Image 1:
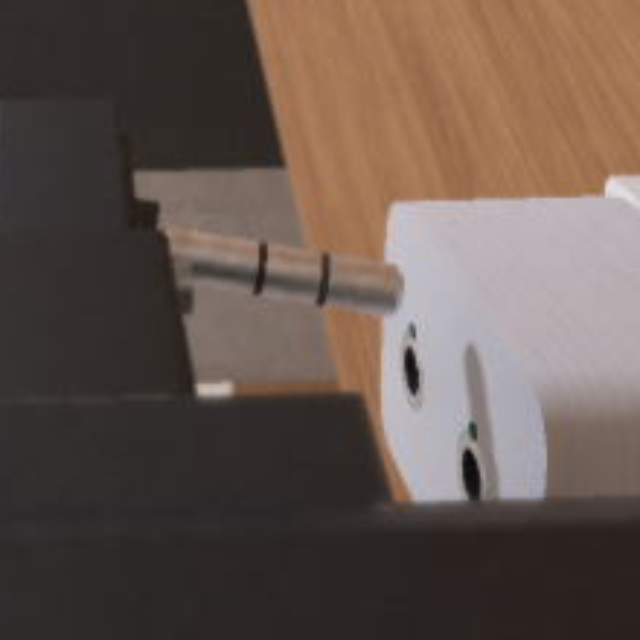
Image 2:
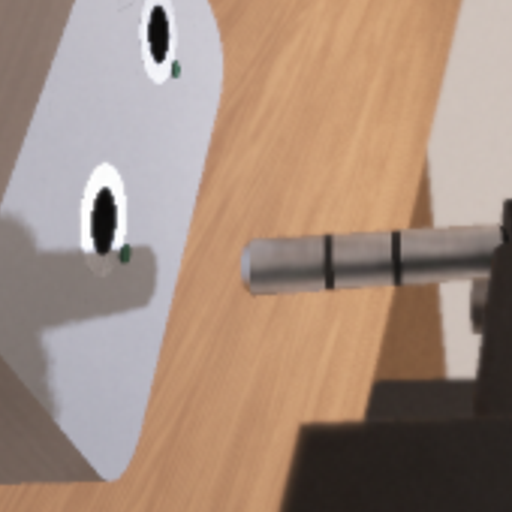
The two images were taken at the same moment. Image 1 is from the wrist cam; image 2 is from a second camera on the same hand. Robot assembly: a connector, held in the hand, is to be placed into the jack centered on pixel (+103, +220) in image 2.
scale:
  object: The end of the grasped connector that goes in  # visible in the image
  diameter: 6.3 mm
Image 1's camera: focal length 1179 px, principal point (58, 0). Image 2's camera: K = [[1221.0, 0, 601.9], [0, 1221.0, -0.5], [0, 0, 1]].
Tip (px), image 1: (400, 292)
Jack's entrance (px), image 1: (471, 476)
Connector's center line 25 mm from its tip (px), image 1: (193, 257)
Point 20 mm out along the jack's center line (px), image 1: (304, 481)
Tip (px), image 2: (243, 267)
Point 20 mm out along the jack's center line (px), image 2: (310, 214)
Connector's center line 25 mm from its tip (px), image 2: (465, 253)
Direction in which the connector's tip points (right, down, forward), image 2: [-0.98, 0.02, -0.20]
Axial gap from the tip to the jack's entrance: 7.5 mm
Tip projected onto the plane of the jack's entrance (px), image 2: (177, 269)
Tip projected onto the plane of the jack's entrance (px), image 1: (461, 290)

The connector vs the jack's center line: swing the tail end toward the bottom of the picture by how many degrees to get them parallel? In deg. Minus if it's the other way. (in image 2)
2

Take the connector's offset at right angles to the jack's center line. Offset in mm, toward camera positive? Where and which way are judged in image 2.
-21.2 mm

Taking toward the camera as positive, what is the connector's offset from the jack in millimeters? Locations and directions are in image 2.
-21.2 mm

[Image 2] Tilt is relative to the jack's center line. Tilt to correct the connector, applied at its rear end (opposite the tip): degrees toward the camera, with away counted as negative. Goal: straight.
11°

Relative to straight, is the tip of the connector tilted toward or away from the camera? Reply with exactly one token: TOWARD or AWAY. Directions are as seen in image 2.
TOWARD
